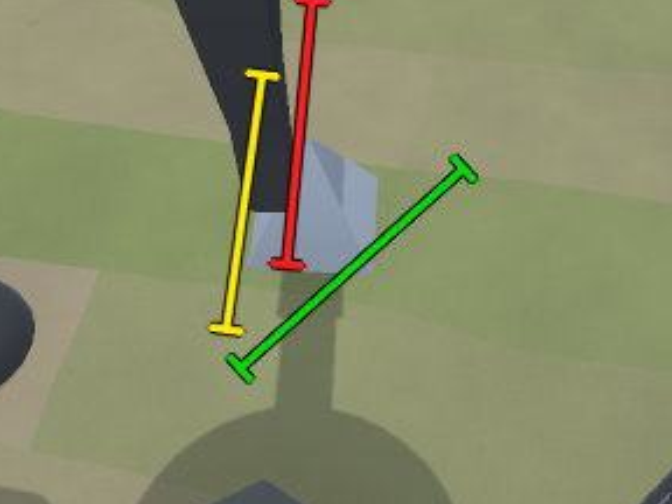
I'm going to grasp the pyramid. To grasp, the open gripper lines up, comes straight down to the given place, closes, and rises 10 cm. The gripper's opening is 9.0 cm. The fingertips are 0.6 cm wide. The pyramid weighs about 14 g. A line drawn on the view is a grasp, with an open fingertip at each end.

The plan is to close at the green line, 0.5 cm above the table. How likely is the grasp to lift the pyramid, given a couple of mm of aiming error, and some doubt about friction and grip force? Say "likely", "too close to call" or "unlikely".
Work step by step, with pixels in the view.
Open fingertips: [240, 368] and [463, 168]
Way in: clear.
The fingers overlap it by 0.4 cm from their tips.
They meet a corner or a slope.
That's too steep for friction to hold.
Answer: unlikely
